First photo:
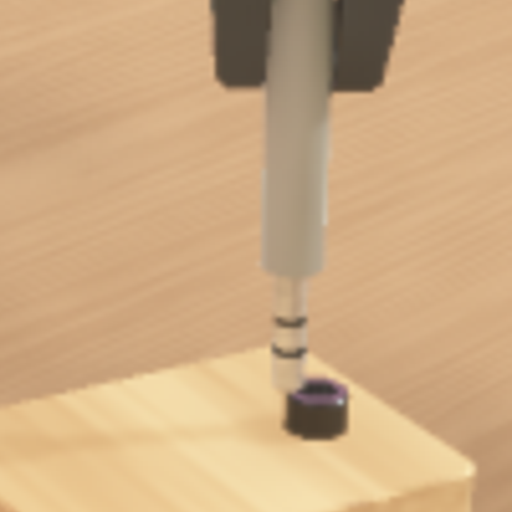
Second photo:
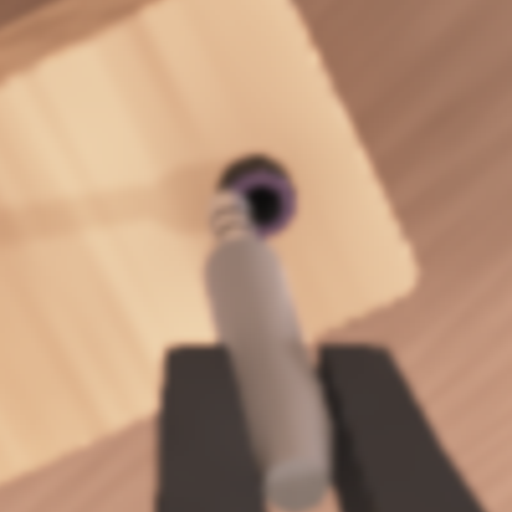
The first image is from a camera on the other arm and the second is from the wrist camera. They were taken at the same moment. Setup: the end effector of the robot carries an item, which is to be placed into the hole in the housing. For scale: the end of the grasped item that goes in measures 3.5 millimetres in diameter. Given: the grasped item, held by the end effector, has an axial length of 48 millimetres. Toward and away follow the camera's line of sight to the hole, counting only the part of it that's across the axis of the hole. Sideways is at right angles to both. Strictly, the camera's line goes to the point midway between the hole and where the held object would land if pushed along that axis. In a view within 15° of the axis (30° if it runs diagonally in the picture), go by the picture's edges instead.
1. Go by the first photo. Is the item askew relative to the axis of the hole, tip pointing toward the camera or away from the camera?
away

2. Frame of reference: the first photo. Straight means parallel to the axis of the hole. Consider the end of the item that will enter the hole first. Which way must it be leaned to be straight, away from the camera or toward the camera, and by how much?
Toward the camera, 2°

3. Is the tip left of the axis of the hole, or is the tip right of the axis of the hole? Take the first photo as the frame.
left
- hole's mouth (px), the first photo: (317, 389)
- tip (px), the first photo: (288, 387)
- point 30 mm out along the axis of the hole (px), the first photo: (335, 114)
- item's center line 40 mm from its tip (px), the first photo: (300, 18)
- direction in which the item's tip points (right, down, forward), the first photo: [0.01, 0.86, 0.51]
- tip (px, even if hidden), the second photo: (225, 207)
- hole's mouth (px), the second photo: (260, 206)
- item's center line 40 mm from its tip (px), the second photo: (281, 426)
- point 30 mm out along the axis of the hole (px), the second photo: (317, 348)
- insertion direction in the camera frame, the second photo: [0.02, -0.42, 0.91]
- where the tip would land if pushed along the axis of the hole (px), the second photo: (225, 206)
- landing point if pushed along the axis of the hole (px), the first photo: (287, 389)

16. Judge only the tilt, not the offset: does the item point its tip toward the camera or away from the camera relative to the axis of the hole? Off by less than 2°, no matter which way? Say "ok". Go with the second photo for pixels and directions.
ok

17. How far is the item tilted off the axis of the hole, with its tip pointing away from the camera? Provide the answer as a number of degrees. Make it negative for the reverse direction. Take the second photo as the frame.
-1
